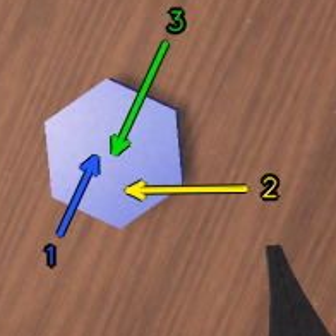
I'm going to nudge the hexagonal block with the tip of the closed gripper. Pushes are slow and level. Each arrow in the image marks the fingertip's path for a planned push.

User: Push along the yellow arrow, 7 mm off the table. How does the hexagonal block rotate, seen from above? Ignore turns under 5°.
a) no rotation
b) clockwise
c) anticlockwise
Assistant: b
